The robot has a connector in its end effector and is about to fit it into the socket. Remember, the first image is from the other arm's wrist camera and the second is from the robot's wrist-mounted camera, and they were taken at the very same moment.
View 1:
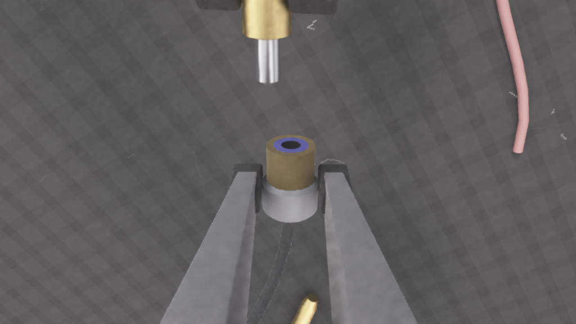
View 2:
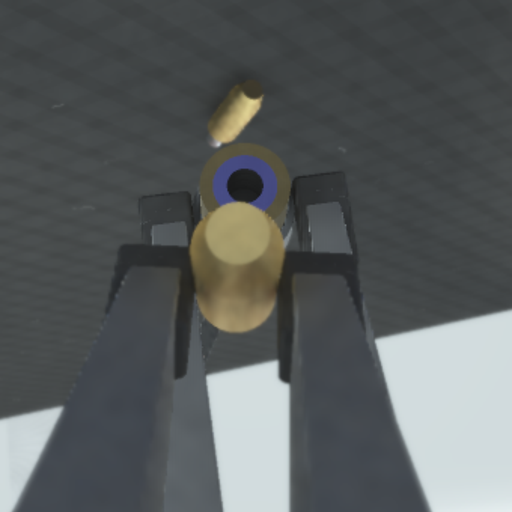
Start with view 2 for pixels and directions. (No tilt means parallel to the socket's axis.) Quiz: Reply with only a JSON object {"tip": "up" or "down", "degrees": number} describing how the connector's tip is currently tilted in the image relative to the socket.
{"tip": "up", "degrees": 1.5}

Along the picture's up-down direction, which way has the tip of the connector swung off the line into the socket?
Upward

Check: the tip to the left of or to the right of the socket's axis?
left

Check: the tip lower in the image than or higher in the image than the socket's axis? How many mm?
27.7 mm lower

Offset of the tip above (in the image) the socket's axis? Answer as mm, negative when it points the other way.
-27.7

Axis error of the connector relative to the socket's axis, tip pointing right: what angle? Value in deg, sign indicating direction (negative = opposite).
0.3
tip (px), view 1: (268, 82)
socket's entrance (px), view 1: (291, 144)
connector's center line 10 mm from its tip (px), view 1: (267, 37)
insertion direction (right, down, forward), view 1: [-0.01, 0.88, 0.47]
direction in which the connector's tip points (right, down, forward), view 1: [0.00, 0.87, 0.49]
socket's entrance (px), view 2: (245, 185)
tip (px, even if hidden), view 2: (235, 308)
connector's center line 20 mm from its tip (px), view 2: (236, 278)
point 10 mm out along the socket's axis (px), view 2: (246, 166)
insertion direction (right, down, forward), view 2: [-0.02, 0.27, 0.96]
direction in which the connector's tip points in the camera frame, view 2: [-0.01, 0.25, 0.97]
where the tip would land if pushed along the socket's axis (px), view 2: (234, 346)
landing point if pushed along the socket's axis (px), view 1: (269, 190)
